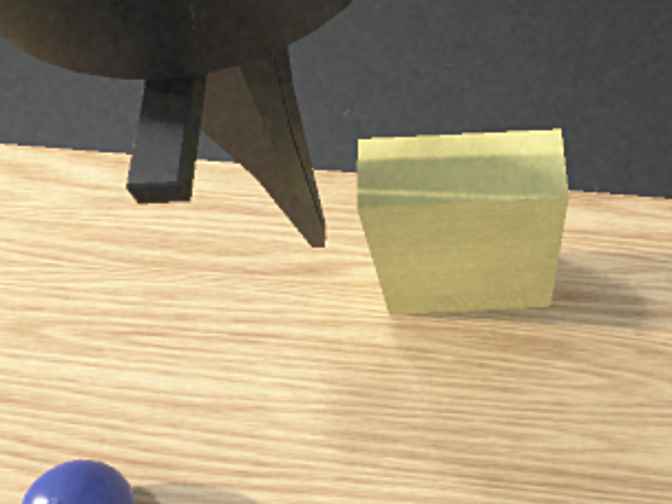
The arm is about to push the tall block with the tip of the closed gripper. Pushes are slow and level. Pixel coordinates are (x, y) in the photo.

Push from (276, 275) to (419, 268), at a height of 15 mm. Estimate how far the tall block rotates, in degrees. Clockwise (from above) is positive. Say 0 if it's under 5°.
0
